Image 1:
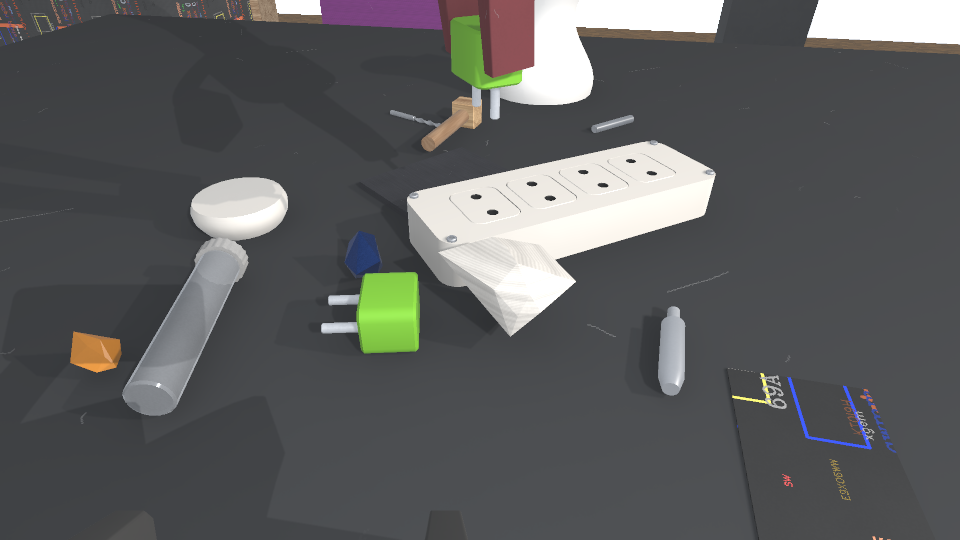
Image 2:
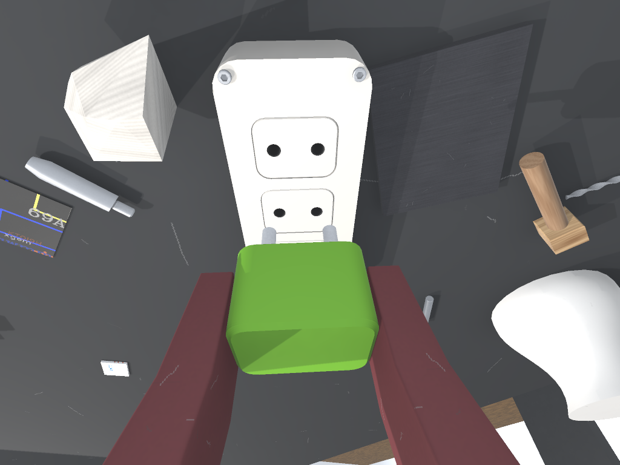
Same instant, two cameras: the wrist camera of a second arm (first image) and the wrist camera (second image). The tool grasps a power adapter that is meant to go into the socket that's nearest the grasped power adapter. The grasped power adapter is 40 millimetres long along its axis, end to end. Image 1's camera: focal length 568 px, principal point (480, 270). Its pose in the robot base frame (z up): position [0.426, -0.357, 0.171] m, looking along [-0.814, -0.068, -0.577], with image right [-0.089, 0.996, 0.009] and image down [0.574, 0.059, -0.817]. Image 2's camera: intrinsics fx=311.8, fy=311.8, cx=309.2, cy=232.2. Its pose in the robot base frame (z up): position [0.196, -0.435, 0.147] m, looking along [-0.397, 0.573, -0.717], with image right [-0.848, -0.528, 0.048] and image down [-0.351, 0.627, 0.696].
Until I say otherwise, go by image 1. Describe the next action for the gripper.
It's lined up and straight, so slide it straight in.
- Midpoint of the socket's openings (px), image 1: (484, 204)
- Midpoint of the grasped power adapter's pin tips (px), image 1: (485, 111)
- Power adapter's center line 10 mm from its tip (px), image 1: (485, 91)
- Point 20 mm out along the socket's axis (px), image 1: (484, 169)
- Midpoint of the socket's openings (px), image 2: (295, 150)
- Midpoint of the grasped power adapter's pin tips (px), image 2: (299, 229)
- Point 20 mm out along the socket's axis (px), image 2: (296, 176)
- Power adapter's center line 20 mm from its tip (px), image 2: (301, 280)
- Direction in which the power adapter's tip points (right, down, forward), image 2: [-0.05, -0.69, 0.72]
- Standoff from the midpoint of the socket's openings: 50.1 mm
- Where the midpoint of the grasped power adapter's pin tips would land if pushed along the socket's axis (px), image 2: (296, 150)
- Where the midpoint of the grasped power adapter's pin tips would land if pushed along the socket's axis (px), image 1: (484, 204)
